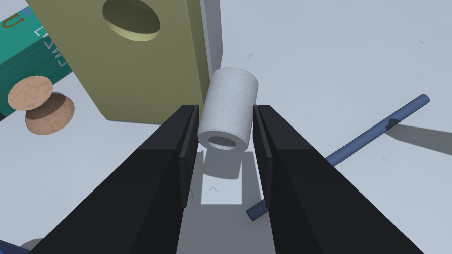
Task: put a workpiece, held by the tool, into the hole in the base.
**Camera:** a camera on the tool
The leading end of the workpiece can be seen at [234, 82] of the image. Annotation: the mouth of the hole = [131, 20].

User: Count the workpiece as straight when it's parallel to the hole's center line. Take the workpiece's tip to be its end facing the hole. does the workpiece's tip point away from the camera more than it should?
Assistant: no
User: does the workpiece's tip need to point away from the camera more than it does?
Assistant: yes
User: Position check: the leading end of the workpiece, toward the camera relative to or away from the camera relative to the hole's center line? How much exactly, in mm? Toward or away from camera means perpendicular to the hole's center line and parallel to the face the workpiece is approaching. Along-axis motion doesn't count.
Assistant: Away, 6 mm
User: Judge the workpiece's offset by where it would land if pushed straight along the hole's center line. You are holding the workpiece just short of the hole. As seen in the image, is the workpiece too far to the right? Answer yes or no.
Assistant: Yes
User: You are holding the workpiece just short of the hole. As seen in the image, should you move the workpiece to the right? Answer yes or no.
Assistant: No
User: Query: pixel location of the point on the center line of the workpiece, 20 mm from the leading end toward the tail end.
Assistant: [223, 134]
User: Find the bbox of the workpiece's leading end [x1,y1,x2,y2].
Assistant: [211, 66, 258, 96]
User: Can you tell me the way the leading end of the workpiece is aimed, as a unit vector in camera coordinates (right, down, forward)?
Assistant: [0.18, -0.86, 0.48]
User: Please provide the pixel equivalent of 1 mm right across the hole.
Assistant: 3.3
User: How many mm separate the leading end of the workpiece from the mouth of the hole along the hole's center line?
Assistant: 9 mm
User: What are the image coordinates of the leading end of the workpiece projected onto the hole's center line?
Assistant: [124, 39]
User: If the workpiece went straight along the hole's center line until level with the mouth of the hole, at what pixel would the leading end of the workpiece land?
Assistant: [237, 63]
